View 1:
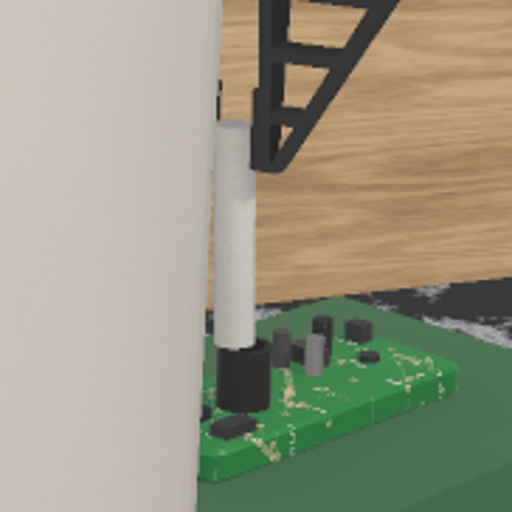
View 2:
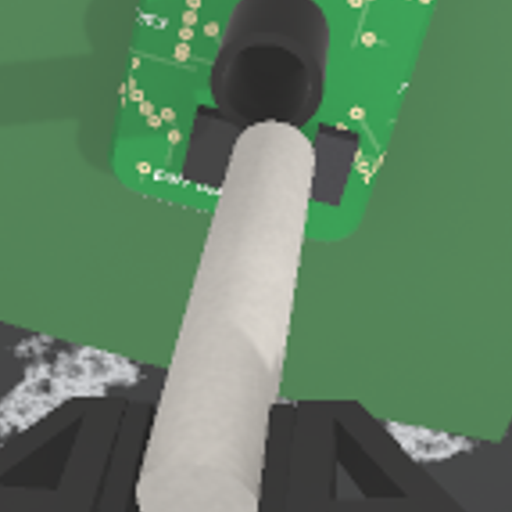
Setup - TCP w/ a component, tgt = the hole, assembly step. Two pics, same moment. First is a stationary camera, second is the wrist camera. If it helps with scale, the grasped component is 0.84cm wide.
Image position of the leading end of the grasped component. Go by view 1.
(234, 342)
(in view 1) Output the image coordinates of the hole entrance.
(245, 344)
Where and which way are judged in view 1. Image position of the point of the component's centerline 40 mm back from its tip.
(234, 153)
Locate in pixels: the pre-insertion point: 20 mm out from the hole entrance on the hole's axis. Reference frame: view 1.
(248, 252)
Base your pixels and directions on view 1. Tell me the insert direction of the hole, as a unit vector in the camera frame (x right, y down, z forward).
[-0.05, 0.95, 0.30]
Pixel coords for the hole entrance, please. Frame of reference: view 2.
(266, 85)
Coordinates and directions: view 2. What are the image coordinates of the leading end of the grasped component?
(273, 157)
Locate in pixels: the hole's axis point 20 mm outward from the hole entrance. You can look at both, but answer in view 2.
(244, 187)
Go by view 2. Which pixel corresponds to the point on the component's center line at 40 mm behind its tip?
(210, 441)
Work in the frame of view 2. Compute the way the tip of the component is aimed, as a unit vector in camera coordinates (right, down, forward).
[0.02, -0.39, 0.92]
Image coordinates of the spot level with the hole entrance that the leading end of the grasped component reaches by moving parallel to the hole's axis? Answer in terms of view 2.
(276, 145)
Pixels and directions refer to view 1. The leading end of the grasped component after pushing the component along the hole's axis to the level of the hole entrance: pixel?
(233, 354)
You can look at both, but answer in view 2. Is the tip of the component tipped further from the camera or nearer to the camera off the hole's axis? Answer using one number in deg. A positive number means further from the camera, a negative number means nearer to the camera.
-1
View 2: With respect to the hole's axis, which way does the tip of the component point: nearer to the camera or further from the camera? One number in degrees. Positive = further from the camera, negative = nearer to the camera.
-1
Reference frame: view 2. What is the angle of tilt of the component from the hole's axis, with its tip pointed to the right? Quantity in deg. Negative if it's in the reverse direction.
1
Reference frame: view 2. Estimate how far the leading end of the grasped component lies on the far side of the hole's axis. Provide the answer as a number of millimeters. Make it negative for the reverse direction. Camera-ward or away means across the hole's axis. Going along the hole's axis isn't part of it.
6.6
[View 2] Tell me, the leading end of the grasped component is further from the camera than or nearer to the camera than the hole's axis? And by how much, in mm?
Further, 6.6 mm
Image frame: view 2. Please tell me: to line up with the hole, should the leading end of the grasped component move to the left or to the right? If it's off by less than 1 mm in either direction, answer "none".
Left
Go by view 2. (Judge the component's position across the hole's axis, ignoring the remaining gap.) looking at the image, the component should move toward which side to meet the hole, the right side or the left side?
the left side
